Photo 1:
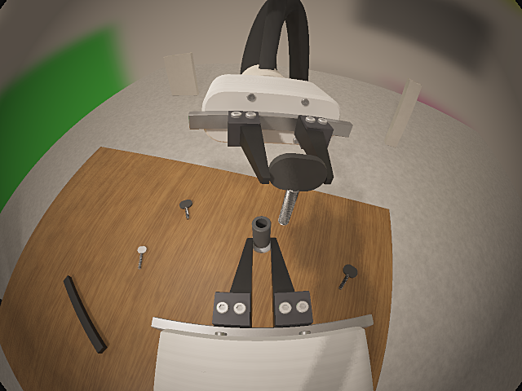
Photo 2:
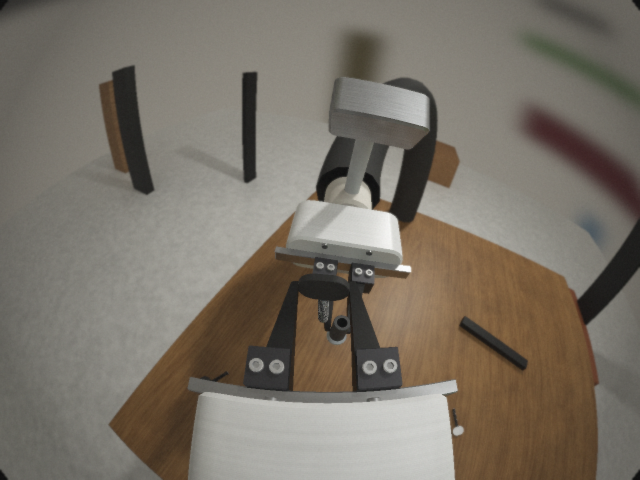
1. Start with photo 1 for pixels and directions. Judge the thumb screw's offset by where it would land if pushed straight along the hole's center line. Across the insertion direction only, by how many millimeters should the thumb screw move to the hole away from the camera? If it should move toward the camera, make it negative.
-1 mm
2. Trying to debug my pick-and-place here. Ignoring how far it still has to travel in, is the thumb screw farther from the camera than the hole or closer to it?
Farther
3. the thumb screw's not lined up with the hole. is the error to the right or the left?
to the right
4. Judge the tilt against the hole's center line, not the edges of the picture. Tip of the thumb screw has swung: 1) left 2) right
1
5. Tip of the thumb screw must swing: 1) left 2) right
2
